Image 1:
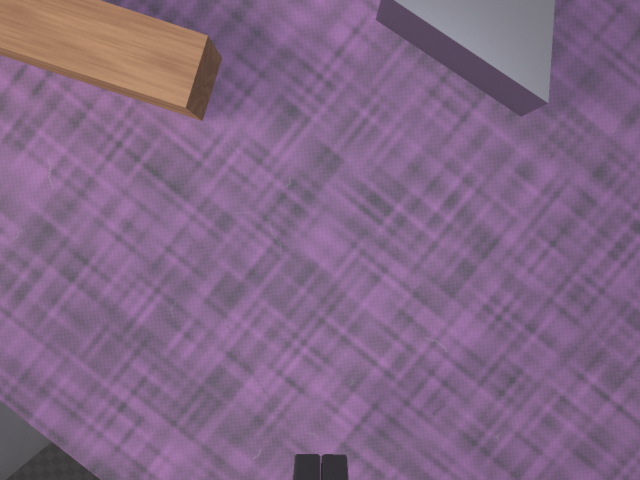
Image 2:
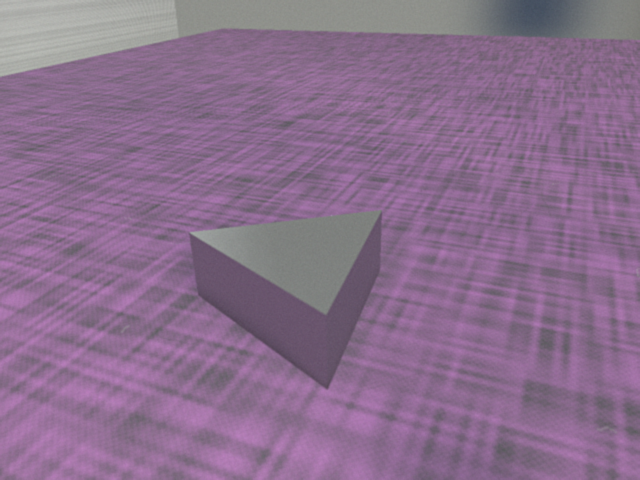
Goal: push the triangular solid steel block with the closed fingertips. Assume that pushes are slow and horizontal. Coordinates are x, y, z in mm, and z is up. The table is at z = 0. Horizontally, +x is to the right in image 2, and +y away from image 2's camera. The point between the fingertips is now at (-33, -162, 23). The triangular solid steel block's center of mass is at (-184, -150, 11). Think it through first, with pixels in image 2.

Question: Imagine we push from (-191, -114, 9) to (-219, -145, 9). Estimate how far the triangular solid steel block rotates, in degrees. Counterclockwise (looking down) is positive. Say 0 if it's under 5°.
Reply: Center of mass: (300, 280)
Path: (284, 229) to (182, 277)
Looking along the push, its line passes 29 mm right of the center of mass.
Pushing on the right turns it counterclockwise.
Answer: 20
